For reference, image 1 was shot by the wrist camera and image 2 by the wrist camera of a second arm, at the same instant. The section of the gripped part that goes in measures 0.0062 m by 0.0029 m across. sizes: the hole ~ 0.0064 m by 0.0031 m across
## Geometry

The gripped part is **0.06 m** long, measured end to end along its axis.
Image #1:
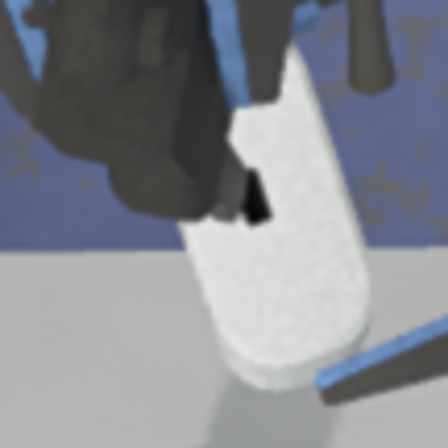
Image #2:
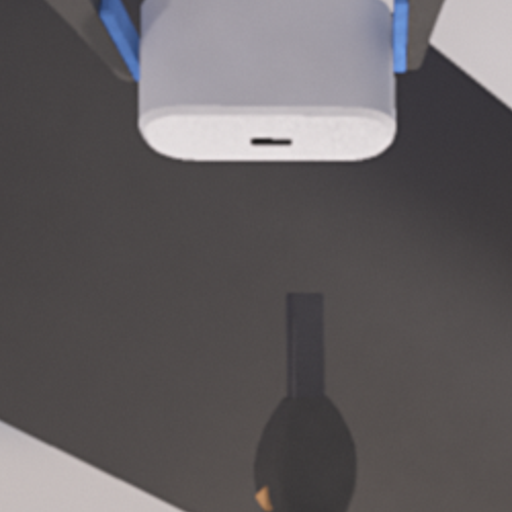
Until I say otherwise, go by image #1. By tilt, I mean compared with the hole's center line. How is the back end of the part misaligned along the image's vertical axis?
Tilted down
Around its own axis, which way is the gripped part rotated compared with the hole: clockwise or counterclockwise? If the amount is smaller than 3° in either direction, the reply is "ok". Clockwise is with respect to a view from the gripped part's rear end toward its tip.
clockwise
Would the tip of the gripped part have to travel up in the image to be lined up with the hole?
yes
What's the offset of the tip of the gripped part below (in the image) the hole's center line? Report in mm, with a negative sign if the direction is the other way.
6.2
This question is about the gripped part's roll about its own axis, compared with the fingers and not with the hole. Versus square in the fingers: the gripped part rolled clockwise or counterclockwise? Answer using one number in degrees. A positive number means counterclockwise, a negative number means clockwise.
-16
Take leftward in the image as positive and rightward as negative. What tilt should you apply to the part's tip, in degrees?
8°
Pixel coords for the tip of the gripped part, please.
(230, 194)
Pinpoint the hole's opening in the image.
(251, 197)
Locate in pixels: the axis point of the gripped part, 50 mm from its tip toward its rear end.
(119, 47)
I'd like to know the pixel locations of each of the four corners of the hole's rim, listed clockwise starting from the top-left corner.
(230, 175), (255, 166), (273, 218), (248, 227)
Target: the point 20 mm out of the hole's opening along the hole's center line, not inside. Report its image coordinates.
(249, 146)
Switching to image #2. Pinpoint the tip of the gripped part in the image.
(305, 293)
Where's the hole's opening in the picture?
(271, 142)
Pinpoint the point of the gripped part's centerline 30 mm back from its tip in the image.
(306, 478)
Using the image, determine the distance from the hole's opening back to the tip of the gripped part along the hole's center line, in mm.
24.4 mm
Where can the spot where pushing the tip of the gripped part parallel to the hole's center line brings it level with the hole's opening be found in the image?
(303, 151)
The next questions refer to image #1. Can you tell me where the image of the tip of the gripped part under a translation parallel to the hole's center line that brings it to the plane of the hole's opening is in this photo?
(236, 249)
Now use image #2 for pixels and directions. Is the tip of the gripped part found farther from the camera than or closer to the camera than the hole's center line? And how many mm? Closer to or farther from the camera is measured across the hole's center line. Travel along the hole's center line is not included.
farther, 3.7 mm
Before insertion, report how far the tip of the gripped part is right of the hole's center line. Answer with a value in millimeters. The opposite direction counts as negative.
5.3
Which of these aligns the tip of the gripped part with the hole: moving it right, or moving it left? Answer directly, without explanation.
left
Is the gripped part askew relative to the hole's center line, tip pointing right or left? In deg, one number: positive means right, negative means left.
0
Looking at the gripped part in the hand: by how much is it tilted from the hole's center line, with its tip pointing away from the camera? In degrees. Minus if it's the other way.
-9
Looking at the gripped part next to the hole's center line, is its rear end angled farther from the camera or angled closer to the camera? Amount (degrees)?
farther, 9°
